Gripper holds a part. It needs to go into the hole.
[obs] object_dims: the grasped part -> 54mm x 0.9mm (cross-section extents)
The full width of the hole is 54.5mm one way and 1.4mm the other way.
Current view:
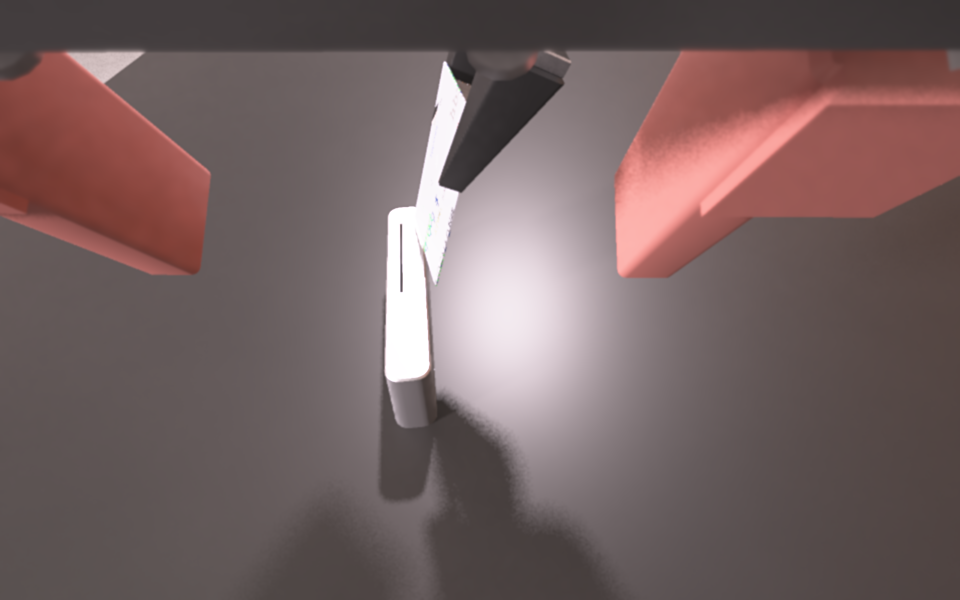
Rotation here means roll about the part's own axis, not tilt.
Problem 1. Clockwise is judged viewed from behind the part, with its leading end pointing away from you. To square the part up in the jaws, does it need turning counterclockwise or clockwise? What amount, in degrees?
10 degrees clockwise
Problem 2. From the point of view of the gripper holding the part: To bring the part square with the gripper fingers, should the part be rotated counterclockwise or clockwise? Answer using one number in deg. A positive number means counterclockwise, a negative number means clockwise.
-10
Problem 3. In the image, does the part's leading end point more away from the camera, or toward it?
away
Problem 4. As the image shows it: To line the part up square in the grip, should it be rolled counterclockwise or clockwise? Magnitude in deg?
10 degrees clockwise
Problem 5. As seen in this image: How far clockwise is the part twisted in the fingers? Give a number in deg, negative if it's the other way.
-10
